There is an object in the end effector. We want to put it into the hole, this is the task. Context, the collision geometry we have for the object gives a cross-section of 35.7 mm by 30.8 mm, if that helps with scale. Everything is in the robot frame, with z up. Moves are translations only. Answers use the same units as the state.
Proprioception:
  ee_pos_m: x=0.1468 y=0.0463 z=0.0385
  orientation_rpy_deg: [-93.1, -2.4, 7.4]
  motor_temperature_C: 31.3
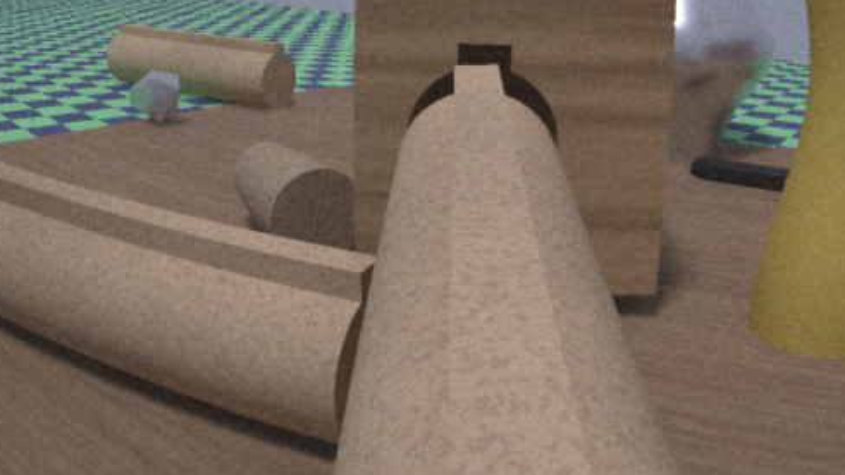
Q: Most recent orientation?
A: [-93.1, -2.4, 7.4]

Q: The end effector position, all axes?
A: x=0.1468 y=0.0463 z=0.0385
